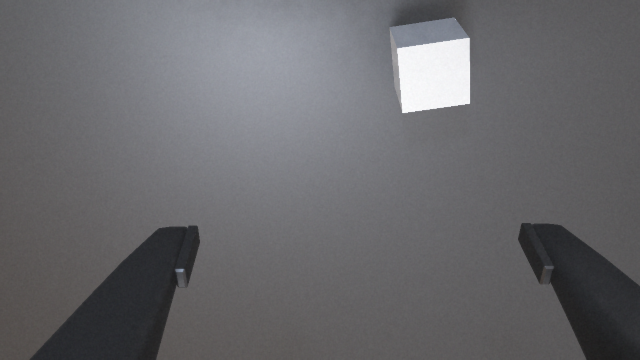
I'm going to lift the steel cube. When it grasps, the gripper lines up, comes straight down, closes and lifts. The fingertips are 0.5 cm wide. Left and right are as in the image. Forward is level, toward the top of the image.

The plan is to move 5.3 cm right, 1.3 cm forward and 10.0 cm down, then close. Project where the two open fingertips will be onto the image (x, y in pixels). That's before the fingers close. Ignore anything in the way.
(378, 48) and (582, 47)

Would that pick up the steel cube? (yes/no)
yes

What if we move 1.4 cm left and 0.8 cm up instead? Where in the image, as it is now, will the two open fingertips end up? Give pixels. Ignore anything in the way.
(134, 253) and (470, 250)

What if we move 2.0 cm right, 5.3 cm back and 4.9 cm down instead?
(293, 267) and (506, 265)
